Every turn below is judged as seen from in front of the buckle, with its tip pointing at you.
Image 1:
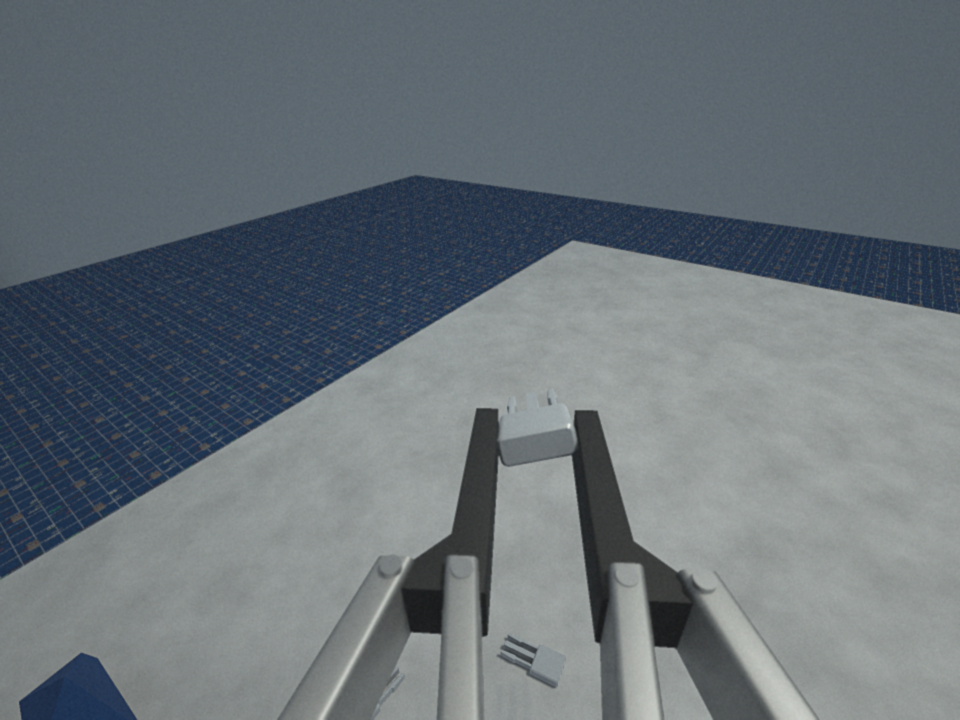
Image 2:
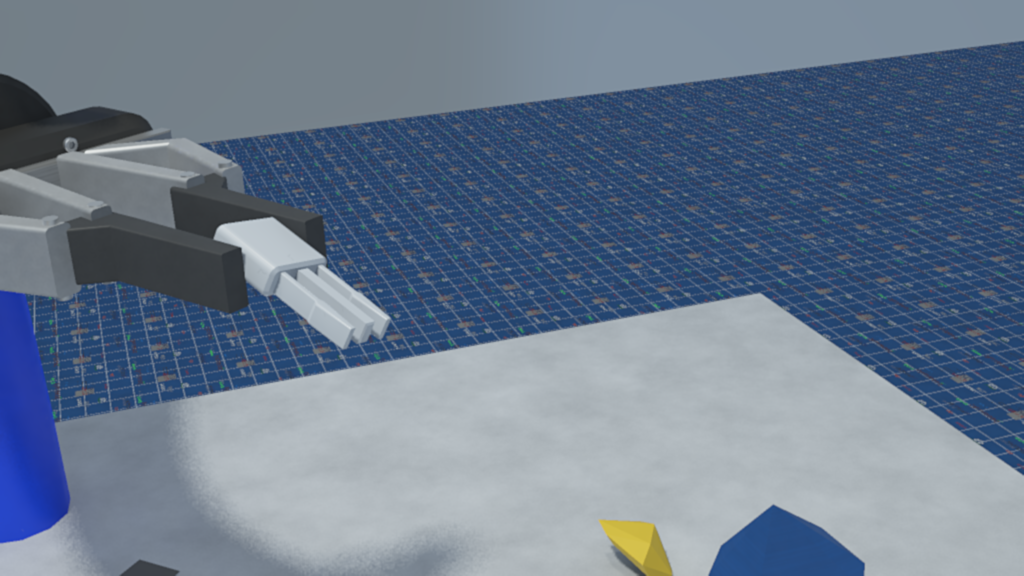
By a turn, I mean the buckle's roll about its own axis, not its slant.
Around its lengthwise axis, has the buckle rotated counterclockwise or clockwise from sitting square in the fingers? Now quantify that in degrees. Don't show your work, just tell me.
Clockwise, 13 degrees

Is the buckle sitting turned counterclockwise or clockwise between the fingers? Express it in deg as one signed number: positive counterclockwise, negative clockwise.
-13
